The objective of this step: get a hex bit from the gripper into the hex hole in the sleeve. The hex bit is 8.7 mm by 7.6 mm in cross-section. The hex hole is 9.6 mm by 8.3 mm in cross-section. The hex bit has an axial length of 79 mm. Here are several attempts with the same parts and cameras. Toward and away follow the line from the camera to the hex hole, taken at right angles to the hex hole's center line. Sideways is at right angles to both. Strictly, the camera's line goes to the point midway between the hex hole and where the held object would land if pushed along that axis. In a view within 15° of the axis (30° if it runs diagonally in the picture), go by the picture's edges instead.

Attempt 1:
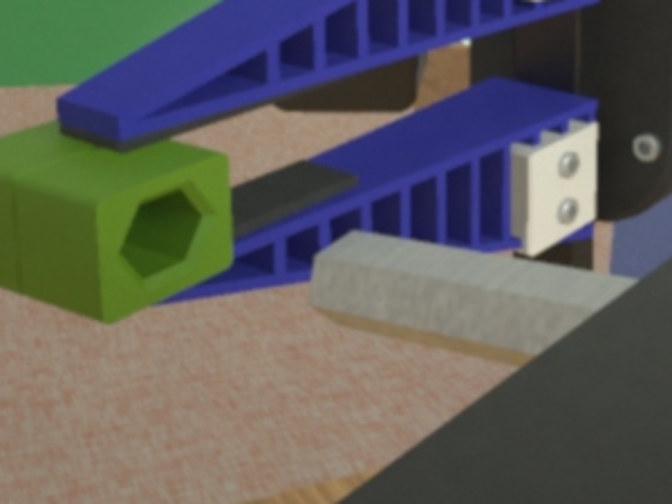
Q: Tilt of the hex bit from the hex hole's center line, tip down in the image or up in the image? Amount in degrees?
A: Down, 3°
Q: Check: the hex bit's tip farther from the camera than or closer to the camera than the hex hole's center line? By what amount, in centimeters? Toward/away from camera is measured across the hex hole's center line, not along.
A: Closer, 0.39 cm
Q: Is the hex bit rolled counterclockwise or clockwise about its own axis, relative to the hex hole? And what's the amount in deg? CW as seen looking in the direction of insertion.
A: Counterclockwise, 10°
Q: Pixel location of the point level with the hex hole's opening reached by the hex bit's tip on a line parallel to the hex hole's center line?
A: (143, 218)

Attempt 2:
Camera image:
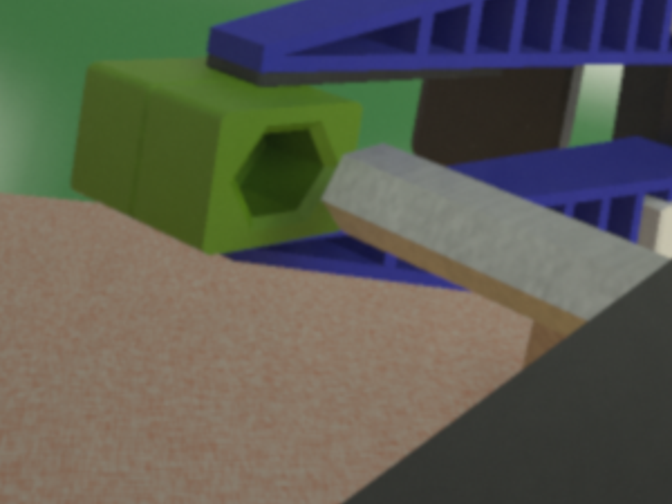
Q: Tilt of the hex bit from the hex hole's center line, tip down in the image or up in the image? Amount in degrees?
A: Up, 1°
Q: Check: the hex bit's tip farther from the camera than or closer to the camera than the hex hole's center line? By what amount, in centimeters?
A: Farther, 0.12 cm
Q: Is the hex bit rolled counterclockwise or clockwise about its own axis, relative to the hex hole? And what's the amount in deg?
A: Counterclockwise, 9°
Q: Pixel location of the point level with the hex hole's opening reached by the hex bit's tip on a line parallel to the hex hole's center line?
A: (304, 163)

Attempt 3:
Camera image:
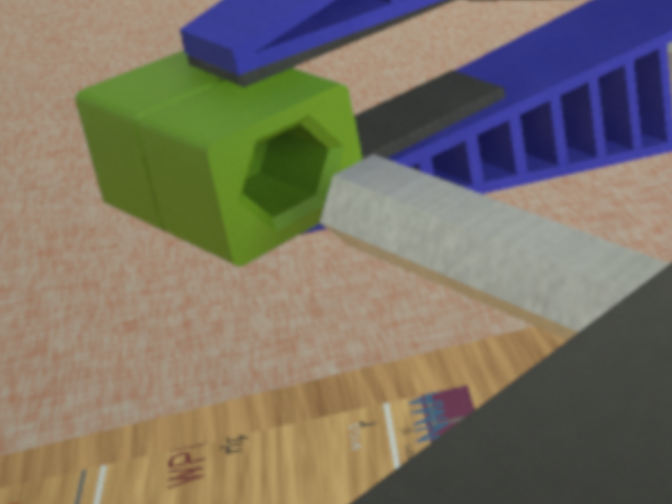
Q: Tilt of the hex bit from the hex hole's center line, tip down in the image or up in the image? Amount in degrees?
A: 0°
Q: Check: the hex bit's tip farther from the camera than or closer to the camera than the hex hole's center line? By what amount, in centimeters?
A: 0.00 cm
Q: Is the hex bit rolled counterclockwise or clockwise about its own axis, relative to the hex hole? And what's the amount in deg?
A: 0°
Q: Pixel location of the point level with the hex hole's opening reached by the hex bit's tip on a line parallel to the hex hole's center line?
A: (293, 172)

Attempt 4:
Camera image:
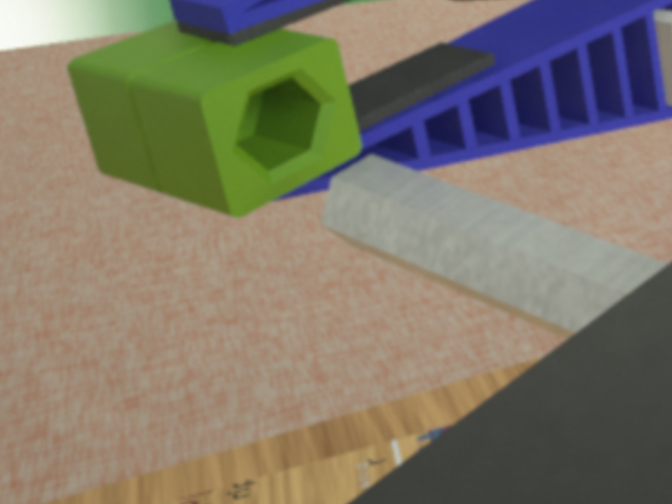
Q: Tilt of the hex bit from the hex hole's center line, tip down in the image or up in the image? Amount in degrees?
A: Up, 4°
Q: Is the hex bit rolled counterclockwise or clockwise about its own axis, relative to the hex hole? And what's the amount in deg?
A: Counterclockwise, 3°
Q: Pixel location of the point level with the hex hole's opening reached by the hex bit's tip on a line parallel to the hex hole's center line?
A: (277, 175)

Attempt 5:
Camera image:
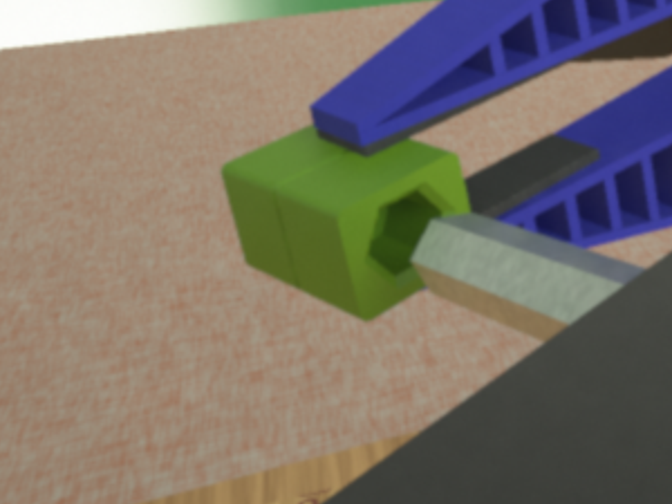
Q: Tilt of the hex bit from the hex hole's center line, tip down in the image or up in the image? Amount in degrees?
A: Down, 1°
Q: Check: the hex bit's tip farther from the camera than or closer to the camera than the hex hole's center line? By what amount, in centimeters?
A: Closer, 0.22 cm
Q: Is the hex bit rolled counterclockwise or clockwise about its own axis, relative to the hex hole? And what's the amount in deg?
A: Clockwise, 17°
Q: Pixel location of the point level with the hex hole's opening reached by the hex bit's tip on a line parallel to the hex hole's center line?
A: (395, 230)
